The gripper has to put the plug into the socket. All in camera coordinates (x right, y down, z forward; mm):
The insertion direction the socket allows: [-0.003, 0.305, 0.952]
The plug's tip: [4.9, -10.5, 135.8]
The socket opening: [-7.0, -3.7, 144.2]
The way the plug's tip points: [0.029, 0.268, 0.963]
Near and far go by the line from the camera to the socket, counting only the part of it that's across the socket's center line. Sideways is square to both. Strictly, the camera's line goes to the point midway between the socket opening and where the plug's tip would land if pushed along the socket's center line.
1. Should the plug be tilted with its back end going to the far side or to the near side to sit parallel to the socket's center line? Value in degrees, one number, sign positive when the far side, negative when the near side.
2
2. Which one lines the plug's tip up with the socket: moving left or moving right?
Left
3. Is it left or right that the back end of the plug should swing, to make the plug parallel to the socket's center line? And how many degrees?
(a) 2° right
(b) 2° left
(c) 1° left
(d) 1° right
a
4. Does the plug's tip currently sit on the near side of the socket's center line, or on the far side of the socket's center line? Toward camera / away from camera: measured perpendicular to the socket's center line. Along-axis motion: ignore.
Far side
